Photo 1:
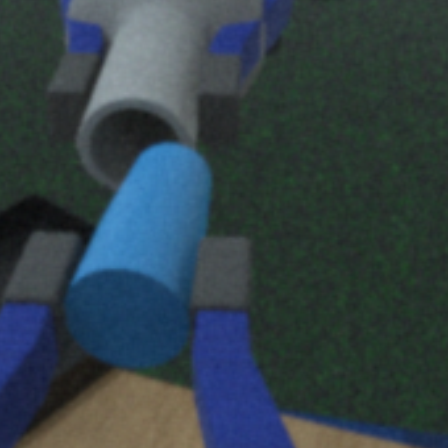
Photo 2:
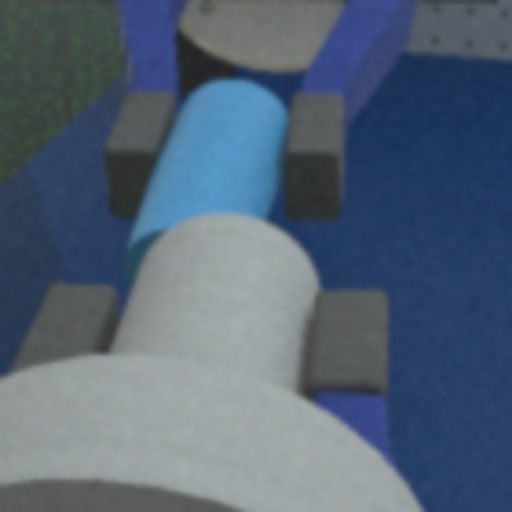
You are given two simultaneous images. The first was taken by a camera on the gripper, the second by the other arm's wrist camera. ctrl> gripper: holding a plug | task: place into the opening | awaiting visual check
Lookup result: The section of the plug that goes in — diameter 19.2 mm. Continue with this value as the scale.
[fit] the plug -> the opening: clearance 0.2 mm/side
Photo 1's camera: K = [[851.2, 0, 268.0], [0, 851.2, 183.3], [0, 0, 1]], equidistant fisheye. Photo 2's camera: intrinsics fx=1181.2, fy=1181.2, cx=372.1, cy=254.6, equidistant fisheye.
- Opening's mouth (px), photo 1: [135, 149]
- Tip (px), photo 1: [172, 178]
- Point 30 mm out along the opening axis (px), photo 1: [112, 237]
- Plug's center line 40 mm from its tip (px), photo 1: [131, 301]
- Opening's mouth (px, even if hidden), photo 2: [229, 293]
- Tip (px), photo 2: [177, 277]
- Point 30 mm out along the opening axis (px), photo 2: [252, 194]
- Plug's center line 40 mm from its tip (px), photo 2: [230, 146]
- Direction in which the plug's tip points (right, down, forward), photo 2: [-0.08, 0.54, -0.84]
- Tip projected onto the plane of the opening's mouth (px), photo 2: [168, 305]
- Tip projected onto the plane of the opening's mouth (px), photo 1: [175, 158]

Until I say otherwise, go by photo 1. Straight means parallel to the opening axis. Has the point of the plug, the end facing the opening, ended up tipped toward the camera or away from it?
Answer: Away from it

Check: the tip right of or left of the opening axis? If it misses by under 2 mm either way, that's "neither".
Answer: Right

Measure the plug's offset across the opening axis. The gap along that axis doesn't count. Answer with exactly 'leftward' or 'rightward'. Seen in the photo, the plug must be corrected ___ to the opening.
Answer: leftward

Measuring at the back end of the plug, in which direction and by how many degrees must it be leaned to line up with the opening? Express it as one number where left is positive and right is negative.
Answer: -5°

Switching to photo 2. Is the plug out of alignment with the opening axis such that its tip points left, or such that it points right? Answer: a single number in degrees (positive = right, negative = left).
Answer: -3

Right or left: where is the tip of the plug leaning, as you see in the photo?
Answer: left

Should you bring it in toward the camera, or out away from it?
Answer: In toward the camera

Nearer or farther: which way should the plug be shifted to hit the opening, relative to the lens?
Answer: Nearer
